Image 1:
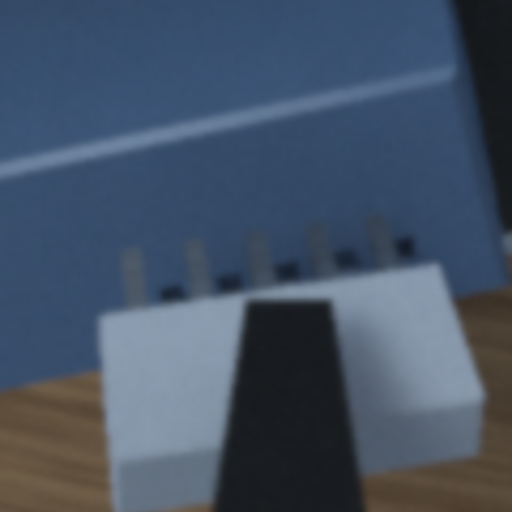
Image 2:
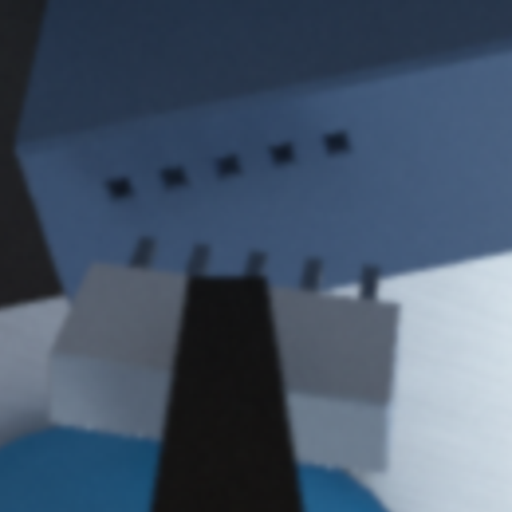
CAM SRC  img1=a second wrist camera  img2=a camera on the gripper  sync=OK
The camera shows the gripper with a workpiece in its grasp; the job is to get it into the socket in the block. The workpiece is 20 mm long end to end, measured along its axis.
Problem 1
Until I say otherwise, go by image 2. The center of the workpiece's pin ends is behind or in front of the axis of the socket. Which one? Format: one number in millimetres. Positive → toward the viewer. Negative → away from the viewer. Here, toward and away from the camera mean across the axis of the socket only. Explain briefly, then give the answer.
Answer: Image 2: leading end at (258, 258), socket at (227, 167)
Image 1: leading end at (254, 238), socket at (288, 275)
Let g be the gap along the axis, d the offset away from image 2's camera, and s the offset to the right in image 2
s ≈ 2.6 mm
In image 2 it looks 7.7 mm out along the axis: 0.61 g + 0.79 d - 0.01 s = 7.7
In image 1 it looks -2.8 mm out along the axis: 0.65 g - 0.76 d + 0.01 s = -2.8
Solving: g = 3.7 mm, d = 6.9 mm
So: -6.9

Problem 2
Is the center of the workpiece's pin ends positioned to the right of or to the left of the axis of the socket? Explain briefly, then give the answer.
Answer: Leading end at (258, 258), socket at (227, 167)
Gap along the axis ≈ 3.7 mm
Pushed straight in, it lands at (257, 230)
Its miss has a component of 28.8 px to the right
Scale that way ≈ 10.88 px/mm
Offset = 28.8 / 10.88 = 2.6 mm
So: Right

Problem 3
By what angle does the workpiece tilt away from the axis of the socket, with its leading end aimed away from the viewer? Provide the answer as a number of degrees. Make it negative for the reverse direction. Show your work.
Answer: Leading end at (258, 258)
10 mm back along its center line: (238, 330)
If it were straight, that would be at (261, 345)
The difference has a component of 12.8 px toward the viewer
At about 9.85 px/mm, that's 12.8 / 9.85 = 1.3 mm
Its rear end leans asin(1.3 / 10) = 7° that way, so its leading end points away from the viewer
So: +7

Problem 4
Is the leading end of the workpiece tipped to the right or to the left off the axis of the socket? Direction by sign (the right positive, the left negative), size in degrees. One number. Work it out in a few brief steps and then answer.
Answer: Leading end at (258, 258)
10 mm back along its center line: (238, 330)
If it were straight, that would be at (261, 345)
The difference has a component of 22.6 px to the left
At about 12.05 px/mm, that's 22.6 / 12.05 = 1.9 mm
Its rear end leans asin(1.9 / 10) = 11° that way, so its leading end points to the right
So: +11

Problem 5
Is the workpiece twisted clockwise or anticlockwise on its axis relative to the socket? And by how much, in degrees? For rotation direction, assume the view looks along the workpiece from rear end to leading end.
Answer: 14° clockwise

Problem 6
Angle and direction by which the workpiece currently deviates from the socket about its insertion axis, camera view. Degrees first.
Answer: 14° clockwise
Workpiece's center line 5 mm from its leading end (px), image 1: (265, 287)
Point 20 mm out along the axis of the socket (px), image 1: (288, 471)
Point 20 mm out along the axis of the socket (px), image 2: (227, 337)
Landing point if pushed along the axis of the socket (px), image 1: (255, 207)

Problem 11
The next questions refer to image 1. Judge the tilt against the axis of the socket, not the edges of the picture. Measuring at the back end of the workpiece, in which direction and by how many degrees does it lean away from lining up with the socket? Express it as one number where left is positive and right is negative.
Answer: -11°

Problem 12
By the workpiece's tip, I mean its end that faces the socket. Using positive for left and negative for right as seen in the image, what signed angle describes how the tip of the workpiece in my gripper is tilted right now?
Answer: 11°
